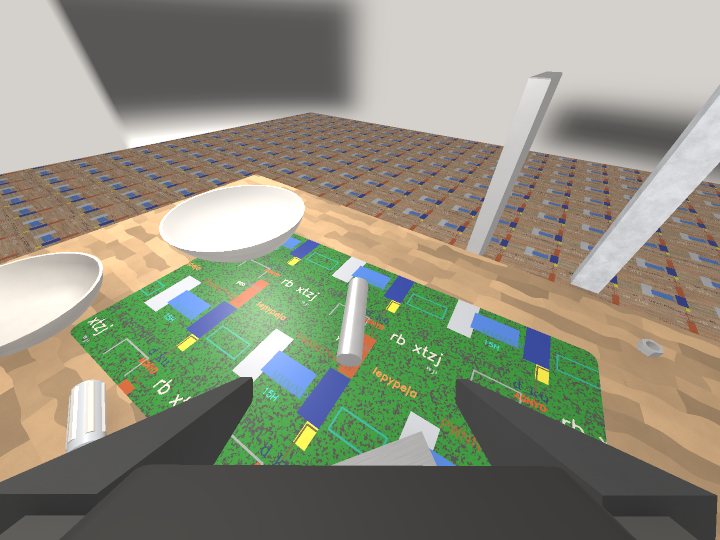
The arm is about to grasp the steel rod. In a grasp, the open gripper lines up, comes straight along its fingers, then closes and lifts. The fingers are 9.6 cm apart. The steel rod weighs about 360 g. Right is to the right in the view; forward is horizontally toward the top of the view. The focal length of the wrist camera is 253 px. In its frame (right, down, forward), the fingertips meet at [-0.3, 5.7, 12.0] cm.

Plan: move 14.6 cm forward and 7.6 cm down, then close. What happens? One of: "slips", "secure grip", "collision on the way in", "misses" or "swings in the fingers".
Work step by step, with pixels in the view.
Open fingertips: [312, 285] and [399, 286]
Their height above the table: 3.5 cm
Way in: clear.
Between the pads: nothing. They close 0.9 cm to the side of it.
Answer: misses

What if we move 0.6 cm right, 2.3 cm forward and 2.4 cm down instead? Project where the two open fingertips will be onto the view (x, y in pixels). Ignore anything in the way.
[285, 368] and [444, 369]

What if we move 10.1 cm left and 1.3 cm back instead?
[6, 417] and [232, 418]

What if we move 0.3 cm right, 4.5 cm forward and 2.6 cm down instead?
[288, 338] and [430, 339]

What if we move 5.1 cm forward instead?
[278, 306] and [432, 308]
